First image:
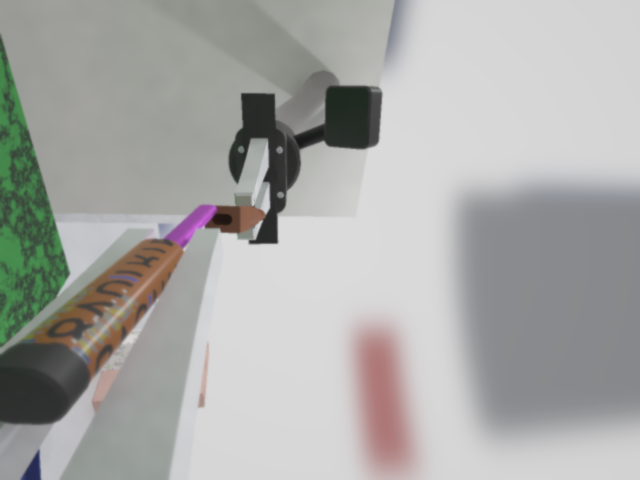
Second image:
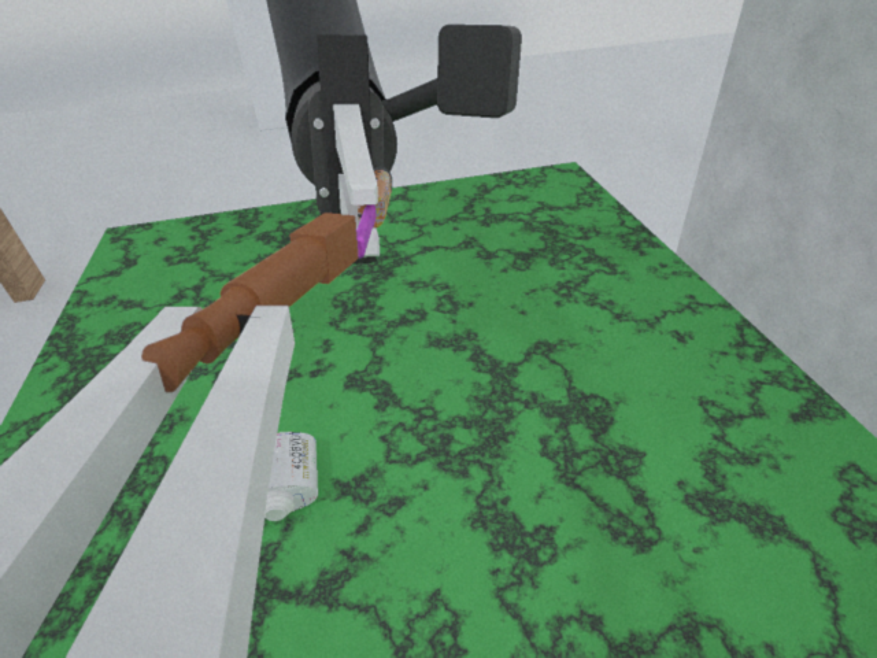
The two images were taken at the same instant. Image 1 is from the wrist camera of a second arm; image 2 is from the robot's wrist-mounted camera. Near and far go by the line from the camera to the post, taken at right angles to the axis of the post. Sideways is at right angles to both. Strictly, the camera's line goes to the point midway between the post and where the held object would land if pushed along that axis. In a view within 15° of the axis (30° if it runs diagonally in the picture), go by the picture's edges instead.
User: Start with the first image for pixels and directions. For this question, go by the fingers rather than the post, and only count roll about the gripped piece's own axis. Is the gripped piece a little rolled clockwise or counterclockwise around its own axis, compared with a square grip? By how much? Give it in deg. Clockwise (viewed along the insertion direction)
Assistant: 0°

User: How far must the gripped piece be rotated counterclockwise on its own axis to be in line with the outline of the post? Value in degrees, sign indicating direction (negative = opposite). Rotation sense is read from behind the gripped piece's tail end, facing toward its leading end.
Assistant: -1

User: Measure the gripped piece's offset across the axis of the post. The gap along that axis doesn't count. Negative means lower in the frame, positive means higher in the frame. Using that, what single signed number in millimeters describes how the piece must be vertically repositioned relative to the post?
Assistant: +4.5 mm

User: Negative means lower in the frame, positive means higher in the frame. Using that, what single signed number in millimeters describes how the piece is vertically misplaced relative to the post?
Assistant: -4.5 mm

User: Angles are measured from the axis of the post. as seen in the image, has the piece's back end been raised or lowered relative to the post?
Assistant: it's been lowered.
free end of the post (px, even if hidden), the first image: [208, 208]
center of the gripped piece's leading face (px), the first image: [222, 219]
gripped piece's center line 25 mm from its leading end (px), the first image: [237, 217]
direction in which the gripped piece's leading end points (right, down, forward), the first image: [-0.01, 0.09, -1.00]
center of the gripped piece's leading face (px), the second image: [341, 236]
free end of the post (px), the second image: [358, 248]
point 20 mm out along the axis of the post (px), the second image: [350, 273]
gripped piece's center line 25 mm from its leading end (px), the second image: [299, 266]
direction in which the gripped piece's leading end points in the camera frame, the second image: [0.27, -0.46, 0.85]
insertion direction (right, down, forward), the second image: [-0.02, -0.46, 0.89]
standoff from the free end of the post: 1.6 mm
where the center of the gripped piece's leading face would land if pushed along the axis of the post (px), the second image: [342, 234]
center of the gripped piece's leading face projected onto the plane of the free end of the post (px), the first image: [221, 220]

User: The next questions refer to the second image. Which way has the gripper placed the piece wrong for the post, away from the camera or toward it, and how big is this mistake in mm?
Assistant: Toward the camera, 2.1 mm.

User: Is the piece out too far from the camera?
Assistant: No
